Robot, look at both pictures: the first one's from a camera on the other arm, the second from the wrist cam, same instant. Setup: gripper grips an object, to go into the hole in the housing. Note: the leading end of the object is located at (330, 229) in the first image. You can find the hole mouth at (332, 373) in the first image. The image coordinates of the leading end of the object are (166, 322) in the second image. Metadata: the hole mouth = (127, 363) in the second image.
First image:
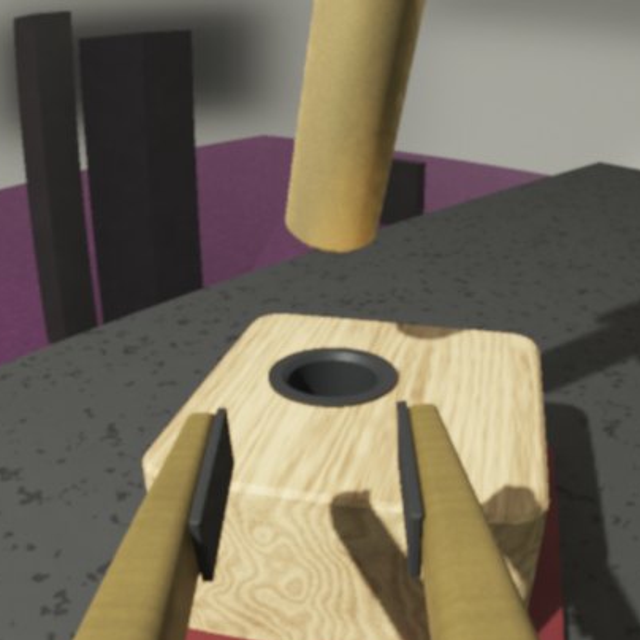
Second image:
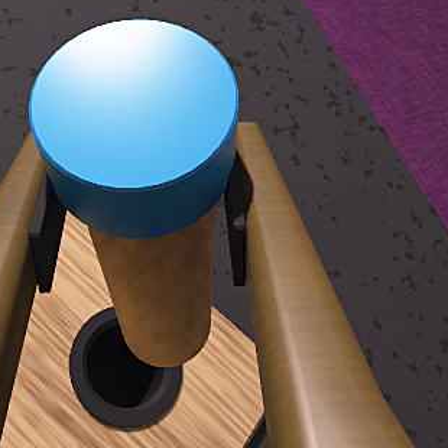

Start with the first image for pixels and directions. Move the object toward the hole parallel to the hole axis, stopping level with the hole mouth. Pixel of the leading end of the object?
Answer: (330, 374)
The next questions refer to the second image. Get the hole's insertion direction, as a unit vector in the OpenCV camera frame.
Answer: [-0.31, 0.54, 0.79]
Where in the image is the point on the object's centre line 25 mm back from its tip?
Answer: (162, 294)
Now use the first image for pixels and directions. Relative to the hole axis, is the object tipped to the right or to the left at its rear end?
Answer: Right
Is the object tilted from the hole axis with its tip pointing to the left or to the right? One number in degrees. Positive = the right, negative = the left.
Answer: -8
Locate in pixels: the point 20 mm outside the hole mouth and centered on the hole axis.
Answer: (332, 313)
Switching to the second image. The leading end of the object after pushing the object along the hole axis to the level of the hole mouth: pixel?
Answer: (126, 360)
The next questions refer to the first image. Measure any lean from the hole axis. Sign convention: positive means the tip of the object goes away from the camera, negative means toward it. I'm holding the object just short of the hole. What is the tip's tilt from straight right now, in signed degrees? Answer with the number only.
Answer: 19
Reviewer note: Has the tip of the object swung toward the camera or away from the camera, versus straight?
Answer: The tip has swung 19° away from the camera.
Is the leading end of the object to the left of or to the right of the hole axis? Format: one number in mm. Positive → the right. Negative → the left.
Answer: -0.7
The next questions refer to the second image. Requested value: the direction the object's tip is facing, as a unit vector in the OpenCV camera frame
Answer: [0.04, 0.57, 0.82]
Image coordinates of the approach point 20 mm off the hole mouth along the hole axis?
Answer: (143, 348)
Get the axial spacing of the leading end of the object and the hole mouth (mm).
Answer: 46.3
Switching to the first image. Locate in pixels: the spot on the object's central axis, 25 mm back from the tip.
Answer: (343, 153)
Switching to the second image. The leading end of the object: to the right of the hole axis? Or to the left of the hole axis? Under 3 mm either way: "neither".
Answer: neither
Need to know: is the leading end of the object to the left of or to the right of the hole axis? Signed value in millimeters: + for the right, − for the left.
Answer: -0.4
